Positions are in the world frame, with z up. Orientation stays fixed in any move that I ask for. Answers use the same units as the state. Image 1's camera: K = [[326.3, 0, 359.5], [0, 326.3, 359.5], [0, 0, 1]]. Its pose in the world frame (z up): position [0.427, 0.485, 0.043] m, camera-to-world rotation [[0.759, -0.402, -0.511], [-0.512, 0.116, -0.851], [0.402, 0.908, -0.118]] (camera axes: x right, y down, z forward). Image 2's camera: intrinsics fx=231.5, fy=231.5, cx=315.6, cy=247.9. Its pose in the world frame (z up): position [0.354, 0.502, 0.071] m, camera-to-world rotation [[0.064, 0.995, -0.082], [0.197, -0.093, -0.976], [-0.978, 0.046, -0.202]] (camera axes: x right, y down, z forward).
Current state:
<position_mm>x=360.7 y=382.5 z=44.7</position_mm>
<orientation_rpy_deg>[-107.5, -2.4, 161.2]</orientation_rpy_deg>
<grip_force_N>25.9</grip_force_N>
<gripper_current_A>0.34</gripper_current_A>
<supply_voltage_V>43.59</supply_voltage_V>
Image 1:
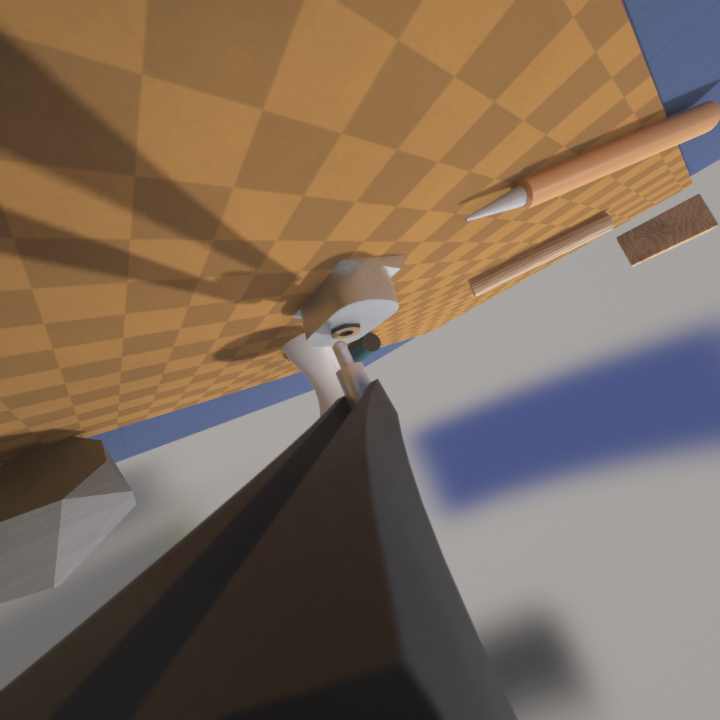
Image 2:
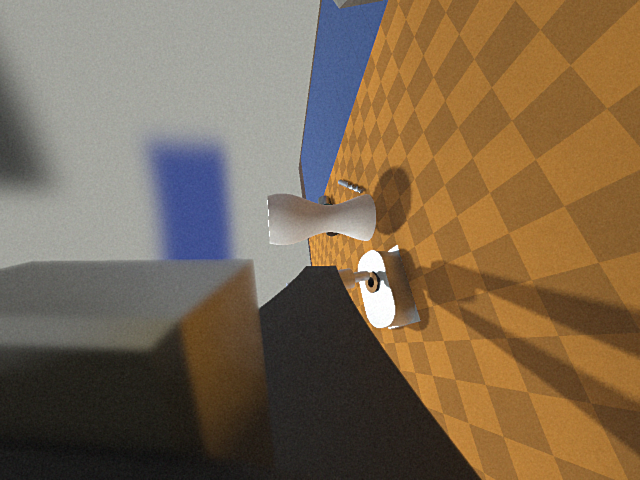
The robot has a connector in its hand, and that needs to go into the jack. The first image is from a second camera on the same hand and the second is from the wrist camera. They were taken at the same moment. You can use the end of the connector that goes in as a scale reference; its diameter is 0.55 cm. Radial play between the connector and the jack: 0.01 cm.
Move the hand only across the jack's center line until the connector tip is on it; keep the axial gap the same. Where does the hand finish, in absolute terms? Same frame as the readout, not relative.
x=364.8 y=381.5 z=45.2
